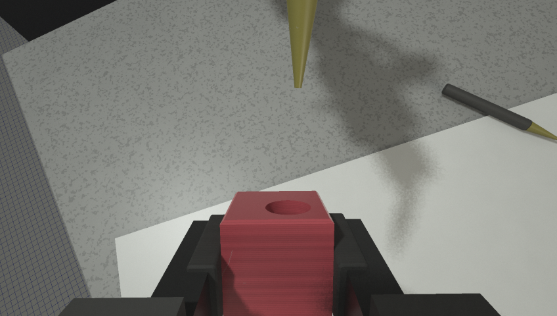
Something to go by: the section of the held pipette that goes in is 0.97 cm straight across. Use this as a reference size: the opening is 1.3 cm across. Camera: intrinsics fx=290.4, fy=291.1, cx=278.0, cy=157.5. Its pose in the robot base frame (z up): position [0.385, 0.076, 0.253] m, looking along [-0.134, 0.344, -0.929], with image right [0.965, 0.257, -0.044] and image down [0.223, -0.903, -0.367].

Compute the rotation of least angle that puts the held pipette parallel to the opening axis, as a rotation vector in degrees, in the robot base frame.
[-4, -2, 2]
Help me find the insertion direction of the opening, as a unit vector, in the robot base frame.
[0.21, -0.84, -0.50]
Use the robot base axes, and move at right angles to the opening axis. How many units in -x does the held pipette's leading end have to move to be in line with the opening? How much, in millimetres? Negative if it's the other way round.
2.5
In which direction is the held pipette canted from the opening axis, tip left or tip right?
Left
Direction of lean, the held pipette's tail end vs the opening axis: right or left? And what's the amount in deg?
2.5° right
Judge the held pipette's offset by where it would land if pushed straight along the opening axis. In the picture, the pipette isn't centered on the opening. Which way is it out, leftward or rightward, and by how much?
Rightward, 2.8 mm
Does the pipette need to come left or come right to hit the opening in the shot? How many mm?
Left, 2.8 mm
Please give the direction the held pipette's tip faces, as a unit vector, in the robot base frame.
[0.16, -0.81, -0.56]
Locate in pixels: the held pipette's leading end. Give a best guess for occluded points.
(298, 88)
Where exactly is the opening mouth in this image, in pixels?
(288, 207)
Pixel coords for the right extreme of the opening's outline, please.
(311, 207)
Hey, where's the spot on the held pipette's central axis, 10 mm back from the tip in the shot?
(299, 49)
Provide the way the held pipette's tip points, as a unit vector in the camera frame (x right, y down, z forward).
[-0.03, 0.97, 0.22]
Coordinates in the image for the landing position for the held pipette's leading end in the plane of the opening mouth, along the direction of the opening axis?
(297, 205)
